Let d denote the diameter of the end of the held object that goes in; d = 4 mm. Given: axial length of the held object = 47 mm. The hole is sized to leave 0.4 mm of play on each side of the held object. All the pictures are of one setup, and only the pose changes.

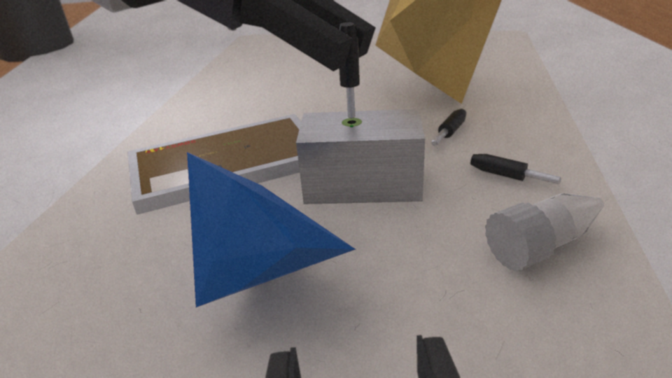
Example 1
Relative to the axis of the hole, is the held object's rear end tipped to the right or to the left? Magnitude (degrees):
0 deg
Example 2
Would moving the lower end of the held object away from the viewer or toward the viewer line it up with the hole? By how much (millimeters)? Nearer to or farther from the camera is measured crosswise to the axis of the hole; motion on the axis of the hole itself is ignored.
0.0 mm
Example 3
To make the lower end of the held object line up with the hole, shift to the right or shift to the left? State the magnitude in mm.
0.0 mm
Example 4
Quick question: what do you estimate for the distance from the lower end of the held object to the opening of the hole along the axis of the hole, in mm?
2.7

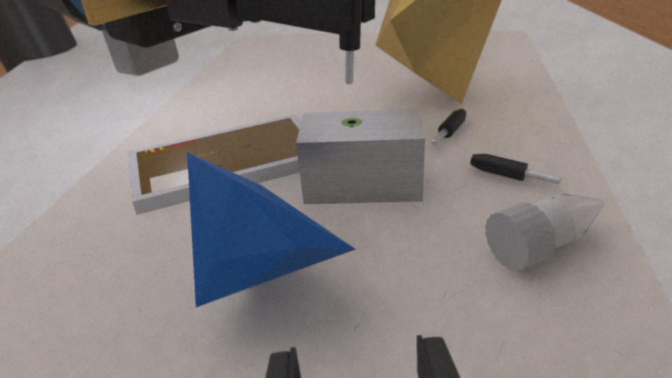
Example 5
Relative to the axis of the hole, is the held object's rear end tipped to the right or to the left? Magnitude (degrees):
4 deg right
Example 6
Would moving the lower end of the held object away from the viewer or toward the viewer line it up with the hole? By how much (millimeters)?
3.0 mm away
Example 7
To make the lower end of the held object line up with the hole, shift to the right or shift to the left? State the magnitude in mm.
0.4 mm right
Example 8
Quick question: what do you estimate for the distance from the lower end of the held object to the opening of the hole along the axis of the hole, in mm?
22.3

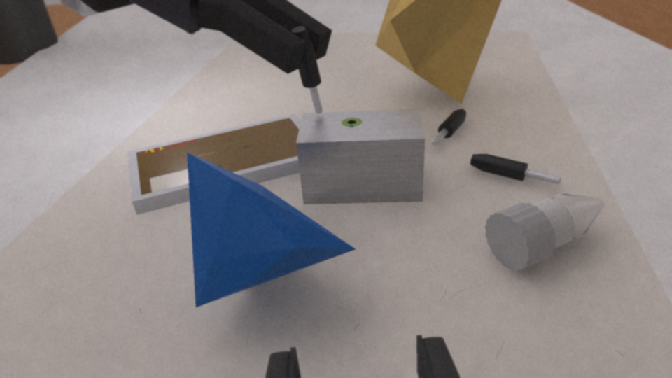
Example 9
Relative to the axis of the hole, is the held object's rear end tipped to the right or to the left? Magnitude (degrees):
7 deg left
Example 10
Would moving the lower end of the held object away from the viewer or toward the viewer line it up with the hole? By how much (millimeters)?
11.1 mm toward
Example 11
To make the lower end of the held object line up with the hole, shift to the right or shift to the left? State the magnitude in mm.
16.7 mm right
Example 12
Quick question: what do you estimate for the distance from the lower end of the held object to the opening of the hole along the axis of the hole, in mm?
1.8

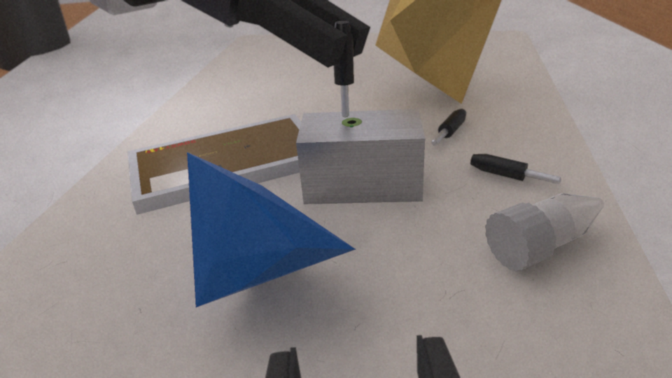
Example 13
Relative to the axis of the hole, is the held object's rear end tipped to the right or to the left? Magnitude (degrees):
1 deg right
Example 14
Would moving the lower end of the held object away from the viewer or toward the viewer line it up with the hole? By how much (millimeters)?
1.5 mm toward
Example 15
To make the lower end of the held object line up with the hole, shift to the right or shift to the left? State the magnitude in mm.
3.1 mm right
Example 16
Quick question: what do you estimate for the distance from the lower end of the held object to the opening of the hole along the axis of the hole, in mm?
2.8

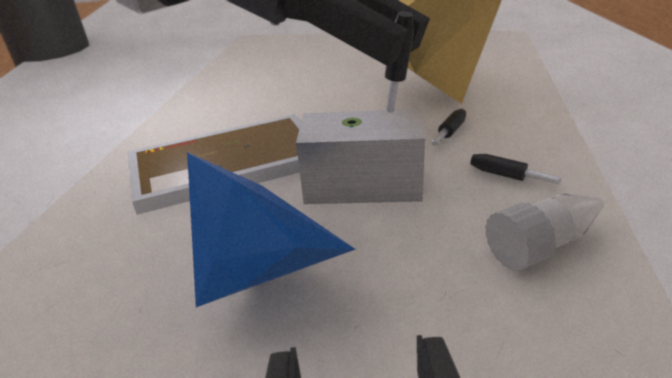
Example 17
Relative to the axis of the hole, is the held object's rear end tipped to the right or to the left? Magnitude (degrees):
8 deg right
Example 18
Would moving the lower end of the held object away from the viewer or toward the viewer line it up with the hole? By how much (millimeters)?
11.2 mm away
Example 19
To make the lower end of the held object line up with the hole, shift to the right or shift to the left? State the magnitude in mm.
19.1 mm left
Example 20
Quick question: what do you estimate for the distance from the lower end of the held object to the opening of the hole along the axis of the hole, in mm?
10.4

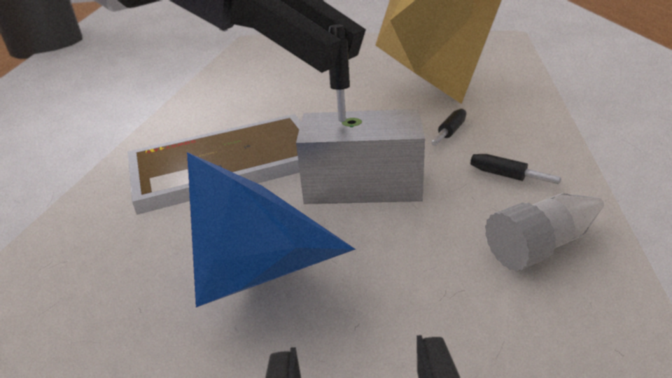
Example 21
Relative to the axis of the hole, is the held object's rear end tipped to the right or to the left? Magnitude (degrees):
0 deg
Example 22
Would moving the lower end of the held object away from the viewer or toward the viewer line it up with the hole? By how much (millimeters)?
2.5 mm away
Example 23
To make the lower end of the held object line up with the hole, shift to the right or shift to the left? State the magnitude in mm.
4.9 mm right
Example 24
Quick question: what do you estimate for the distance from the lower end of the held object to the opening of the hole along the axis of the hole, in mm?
2.2

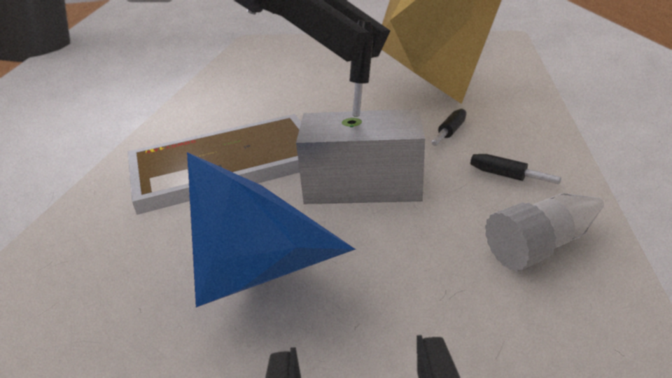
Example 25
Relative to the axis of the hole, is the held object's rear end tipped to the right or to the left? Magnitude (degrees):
8 deg right
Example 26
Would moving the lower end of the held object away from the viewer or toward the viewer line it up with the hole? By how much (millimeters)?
1.7 mm toward
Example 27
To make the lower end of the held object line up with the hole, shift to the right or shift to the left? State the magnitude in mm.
2.2 mm left
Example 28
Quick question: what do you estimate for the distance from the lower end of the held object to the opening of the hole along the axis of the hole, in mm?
2.4

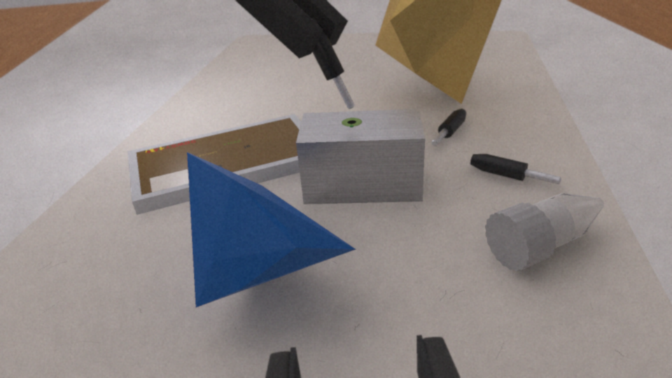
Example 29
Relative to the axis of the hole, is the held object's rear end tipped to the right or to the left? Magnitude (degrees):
23 deg left
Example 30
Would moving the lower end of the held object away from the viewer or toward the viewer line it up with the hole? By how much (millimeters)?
1.6 mm away
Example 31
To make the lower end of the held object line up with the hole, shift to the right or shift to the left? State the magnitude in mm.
0.3 mm left
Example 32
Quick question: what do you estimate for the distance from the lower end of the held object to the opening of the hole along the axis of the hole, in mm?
8.8
